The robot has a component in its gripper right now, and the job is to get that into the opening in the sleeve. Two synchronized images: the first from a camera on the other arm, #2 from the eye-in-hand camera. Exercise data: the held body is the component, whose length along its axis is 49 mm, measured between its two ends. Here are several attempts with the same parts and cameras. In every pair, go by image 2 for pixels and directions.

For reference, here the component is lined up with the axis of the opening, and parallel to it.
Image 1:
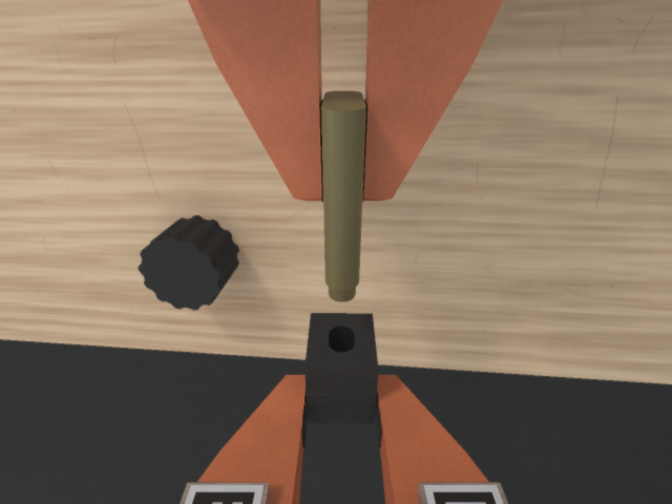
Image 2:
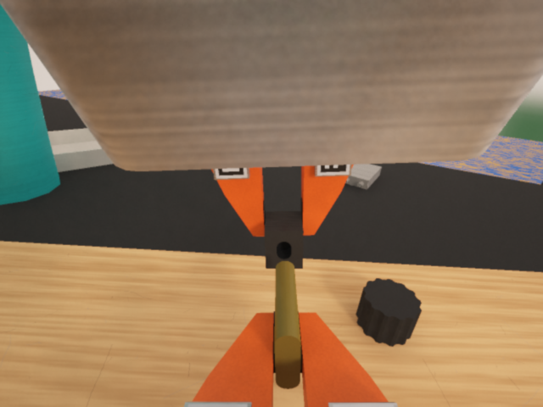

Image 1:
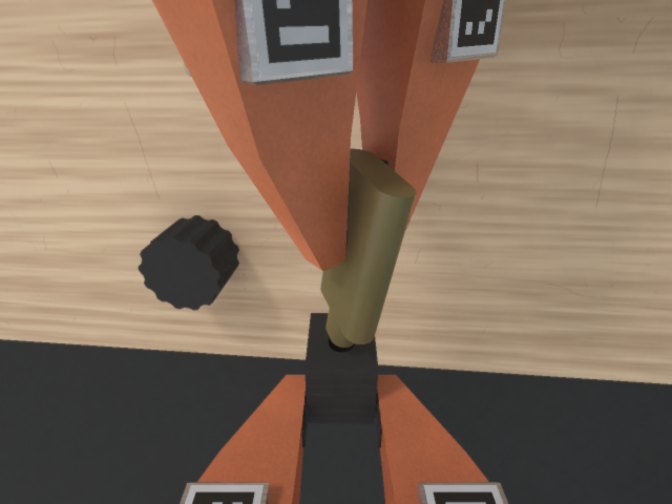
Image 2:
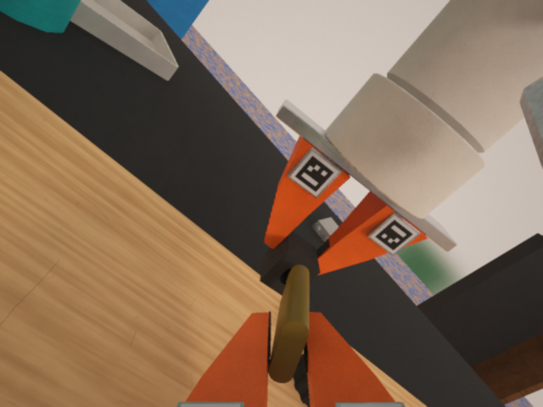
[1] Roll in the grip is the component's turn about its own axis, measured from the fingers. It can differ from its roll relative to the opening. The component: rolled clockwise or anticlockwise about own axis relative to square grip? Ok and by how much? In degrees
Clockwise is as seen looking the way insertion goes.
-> 17 deg clockwise

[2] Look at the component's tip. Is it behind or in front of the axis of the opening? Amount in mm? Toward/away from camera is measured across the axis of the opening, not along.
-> 2.6 mm in front
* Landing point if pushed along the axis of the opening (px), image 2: [294, 272]

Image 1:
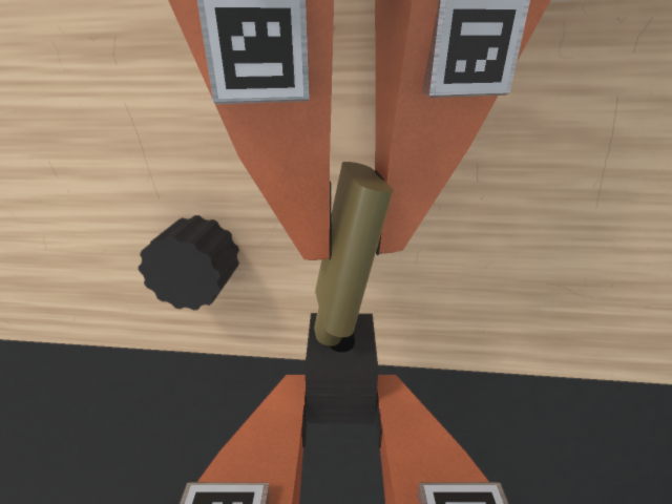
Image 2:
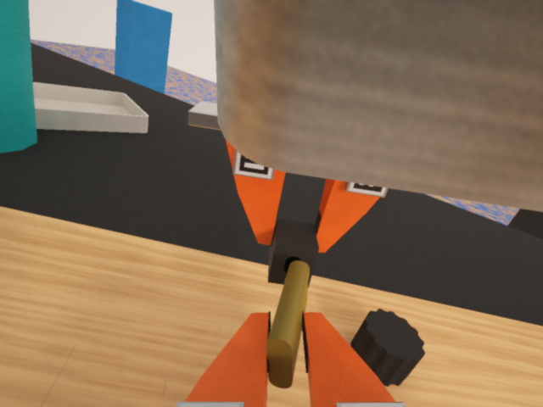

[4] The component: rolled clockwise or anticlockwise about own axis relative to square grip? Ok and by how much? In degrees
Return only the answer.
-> 0 deg

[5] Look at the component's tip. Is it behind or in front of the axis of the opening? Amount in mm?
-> 1.8 mm behind
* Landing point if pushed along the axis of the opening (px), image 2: [301, 268]

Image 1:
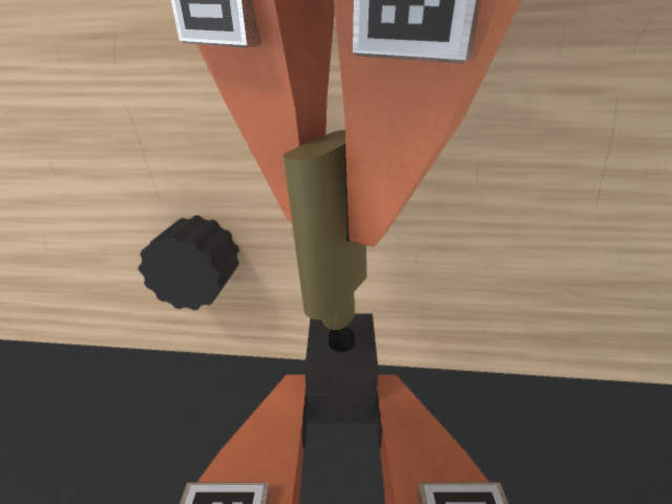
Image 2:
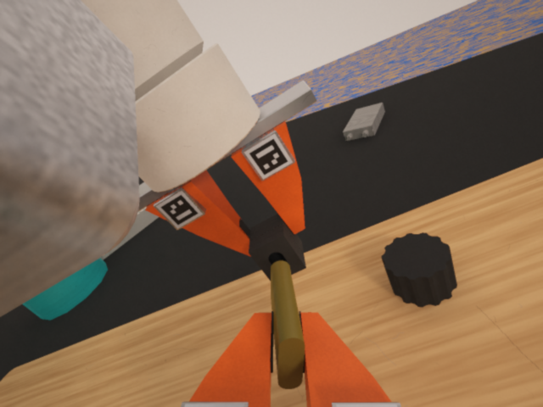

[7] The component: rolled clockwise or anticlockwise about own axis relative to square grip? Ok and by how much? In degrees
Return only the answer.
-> 2 deg clockwise

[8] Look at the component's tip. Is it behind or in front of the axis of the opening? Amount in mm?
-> 1.5 mm in front
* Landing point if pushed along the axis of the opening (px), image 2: [277, 258]

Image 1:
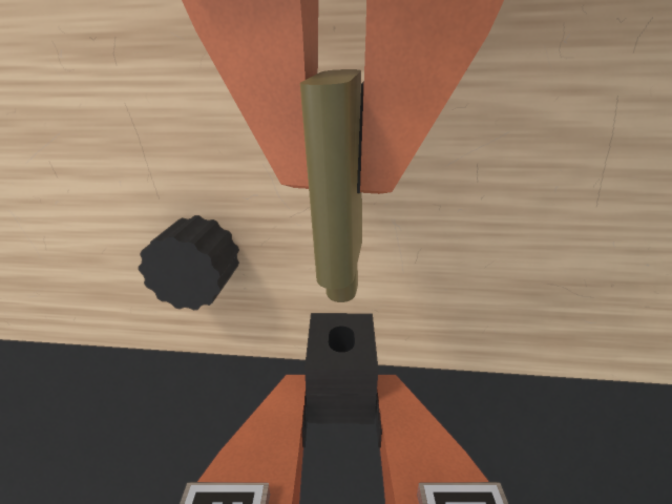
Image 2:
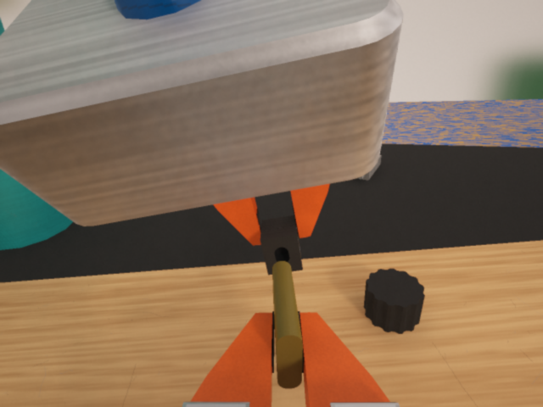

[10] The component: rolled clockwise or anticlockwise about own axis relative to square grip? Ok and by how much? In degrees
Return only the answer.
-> 0 deg

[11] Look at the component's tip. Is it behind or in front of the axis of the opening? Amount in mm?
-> 6.4 mm in front
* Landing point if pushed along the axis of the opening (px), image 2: [279, 245]

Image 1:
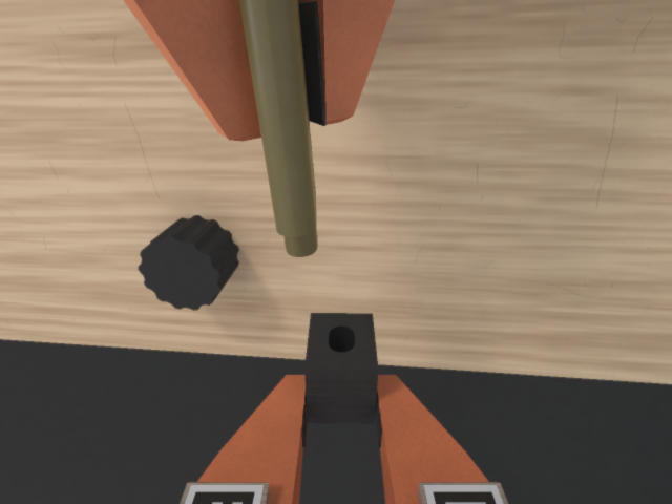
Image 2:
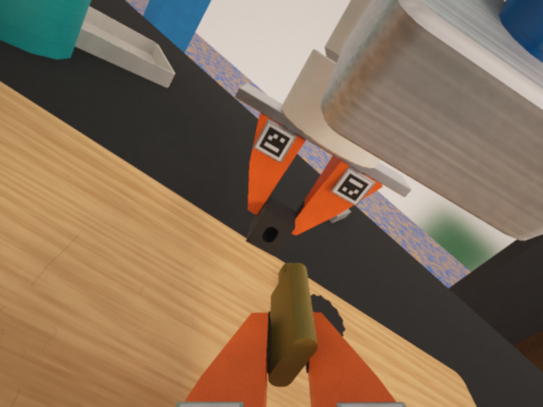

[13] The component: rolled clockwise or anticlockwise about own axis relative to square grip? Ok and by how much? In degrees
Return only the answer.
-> 28 deg clockwise

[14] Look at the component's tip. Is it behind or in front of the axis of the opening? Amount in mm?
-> 1.1 mm in front
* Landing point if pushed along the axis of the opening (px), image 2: [289, 235]
